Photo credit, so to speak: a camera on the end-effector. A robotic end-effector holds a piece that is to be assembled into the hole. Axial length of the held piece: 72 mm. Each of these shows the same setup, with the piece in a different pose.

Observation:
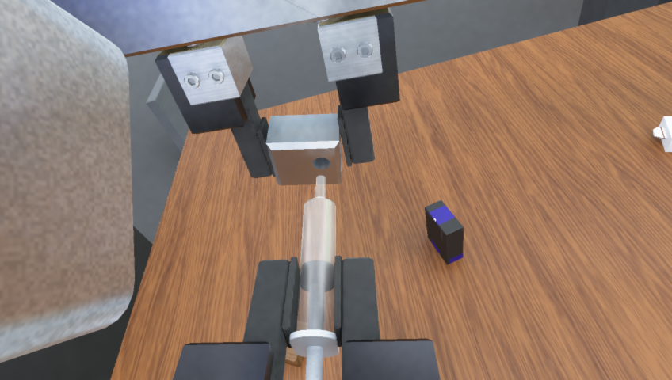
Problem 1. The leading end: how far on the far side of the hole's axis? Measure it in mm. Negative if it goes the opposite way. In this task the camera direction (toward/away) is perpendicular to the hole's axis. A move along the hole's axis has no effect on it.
0.0
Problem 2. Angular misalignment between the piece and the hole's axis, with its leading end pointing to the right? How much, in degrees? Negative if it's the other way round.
0.0
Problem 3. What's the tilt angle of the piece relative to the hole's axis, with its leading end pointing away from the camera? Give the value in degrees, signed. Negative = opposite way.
0.0
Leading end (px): (321, 177)

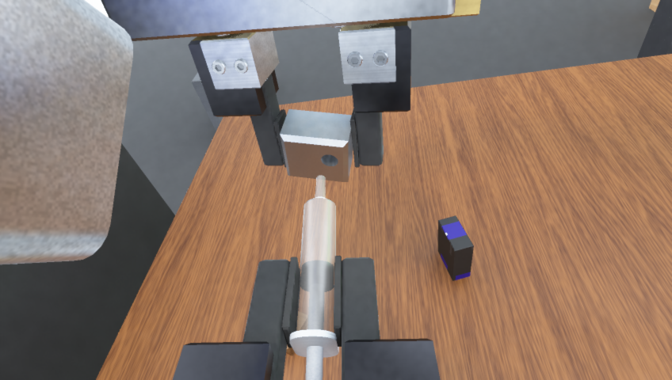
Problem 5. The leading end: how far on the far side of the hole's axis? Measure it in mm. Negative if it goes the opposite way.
-3.7
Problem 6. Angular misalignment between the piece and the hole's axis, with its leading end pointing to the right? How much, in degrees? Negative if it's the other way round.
-9.1
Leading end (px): (321, 177)

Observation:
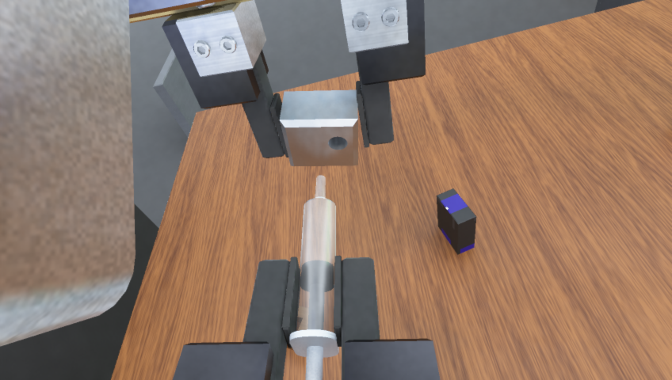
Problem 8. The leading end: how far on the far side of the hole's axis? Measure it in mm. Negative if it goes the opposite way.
10.6
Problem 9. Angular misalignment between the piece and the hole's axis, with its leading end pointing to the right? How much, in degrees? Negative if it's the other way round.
-1.3
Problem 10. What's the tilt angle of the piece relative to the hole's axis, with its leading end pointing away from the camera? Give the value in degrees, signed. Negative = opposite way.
1.8
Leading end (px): (321, 177)

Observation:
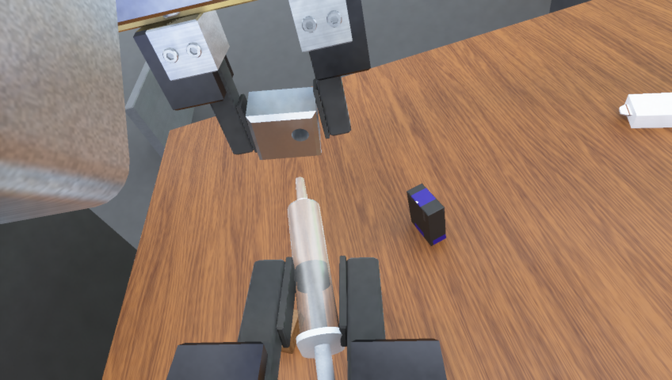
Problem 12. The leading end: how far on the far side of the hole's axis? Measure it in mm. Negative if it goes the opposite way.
2.6
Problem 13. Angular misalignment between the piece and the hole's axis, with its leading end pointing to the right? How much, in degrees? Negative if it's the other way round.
-5.7
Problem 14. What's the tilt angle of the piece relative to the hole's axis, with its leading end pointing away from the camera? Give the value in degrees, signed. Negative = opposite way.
0.8
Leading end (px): (299, 179)

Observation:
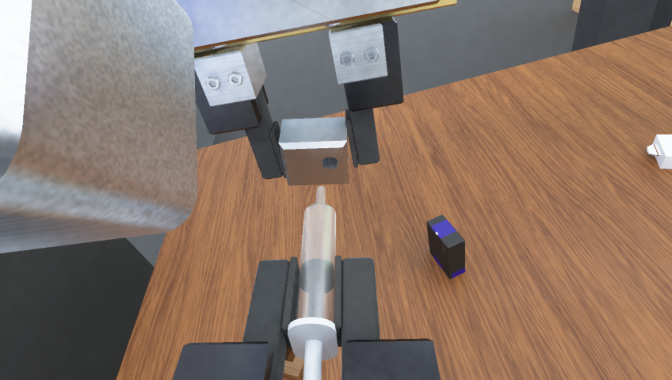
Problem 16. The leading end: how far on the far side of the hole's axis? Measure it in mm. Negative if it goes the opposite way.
0.5
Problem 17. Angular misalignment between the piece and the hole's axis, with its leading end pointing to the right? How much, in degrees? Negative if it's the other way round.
0.3
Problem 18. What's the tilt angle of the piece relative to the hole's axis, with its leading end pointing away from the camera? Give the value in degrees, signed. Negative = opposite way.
5.3
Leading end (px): (321, 189)

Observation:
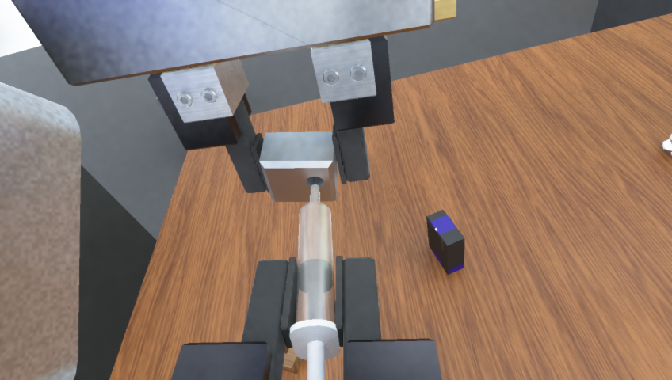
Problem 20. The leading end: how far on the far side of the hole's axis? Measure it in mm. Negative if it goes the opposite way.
1.6
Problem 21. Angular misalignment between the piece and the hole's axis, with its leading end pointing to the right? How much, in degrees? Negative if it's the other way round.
-3.6
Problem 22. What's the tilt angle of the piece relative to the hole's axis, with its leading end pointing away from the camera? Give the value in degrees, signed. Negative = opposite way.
8.5
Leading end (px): (315, 187)

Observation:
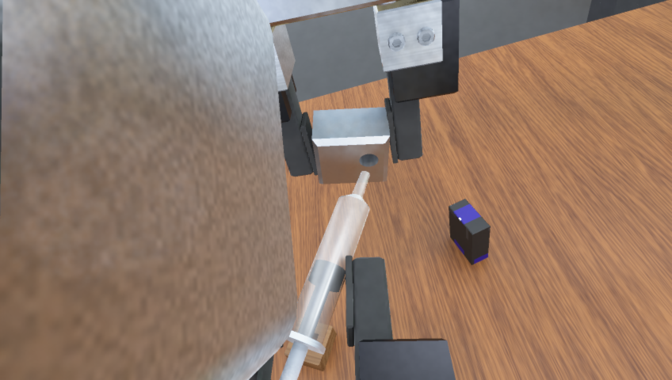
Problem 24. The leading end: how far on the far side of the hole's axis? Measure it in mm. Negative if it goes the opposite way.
1.1
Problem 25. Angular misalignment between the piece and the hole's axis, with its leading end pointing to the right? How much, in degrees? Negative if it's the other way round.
20.6
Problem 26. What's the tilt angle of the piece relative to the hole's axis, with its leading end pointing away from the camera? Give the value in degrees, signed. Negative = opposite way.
-6.8
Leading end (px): (365, 173)

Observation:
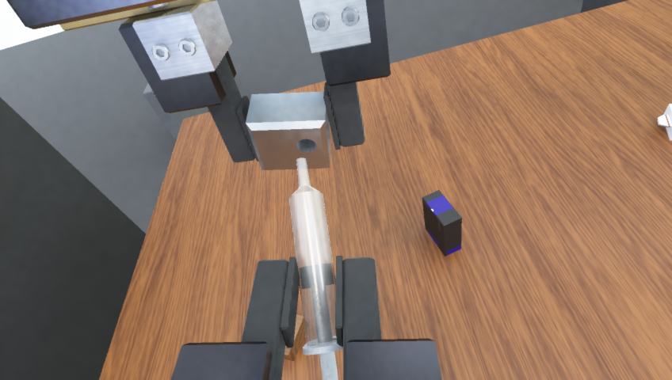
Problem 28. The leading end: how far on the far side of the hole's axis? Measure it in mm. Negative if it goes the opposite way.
-1.0
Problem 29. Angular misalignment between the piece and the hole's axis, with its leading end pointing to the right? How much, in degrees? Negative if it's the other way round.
-10.9
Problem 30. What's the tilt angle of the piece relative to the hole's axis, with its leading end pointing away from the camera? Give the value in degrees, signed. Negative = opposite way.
-18.9
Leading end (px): (301, 159)
